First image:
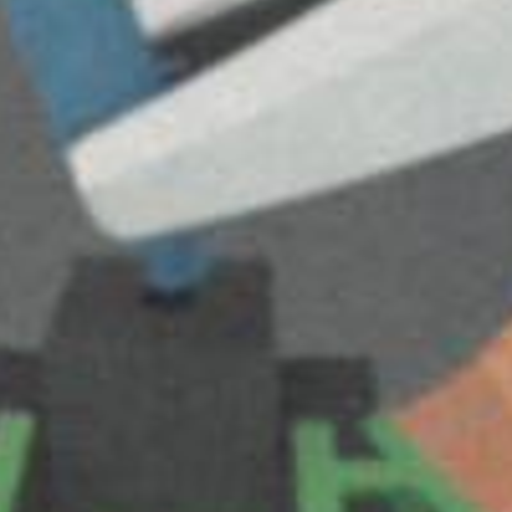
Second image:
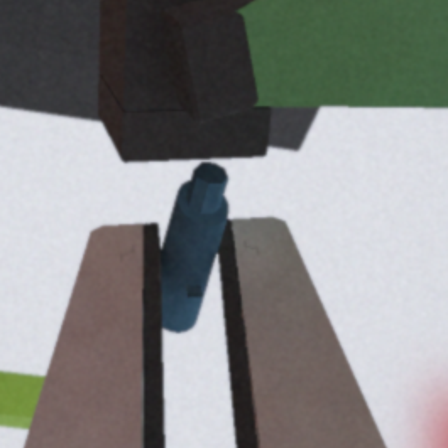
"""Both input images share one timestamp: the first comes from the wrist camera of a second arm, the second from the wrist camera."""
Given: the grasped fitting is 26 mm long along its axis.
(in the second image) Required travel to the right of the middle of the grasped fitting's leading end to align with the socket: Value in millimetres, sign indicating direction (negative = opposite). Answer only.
-4
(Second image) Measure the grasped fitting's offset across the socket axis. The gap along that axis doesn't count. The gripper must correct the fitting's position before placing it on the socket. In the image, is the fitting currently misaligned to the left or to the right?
To the right
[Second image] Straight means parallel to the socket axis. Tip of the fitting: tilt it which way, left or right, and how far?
9° to the left
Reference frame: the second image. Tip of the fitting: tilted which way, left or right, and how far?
9° to the right
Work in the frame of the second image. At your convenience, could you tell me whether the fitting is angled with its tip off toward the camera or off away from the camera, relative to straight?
Toward
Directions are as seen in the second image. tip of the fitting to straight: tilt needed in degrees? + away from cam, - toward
+19°
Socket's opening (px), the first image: (165, 298)
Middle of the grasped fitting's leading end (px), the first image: (184, 276)
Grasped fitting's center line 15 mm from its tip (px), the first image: (107, 102)
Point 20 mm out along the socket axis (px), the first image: (162, 67)
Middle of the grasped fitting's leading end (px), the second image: (211, 172)
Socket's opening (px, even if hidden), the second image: (176, 137)
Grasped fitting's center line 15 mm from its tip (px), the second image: (187, 255)
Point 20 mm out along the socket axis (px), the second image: (169, 283)
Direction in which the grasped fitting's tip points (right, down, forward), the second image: [0.16, -0.78, -0.61]
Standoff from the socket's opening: 4 mm
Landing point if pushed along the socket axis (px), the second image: (213, 140)
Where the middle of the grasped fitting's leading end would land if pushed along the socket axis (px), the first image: (184, 323)
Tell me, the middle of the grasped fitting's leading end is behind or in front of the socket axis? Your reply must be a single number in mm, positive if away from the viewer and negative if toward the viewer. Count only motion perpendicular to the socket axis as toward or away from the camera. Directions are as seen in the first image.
-4
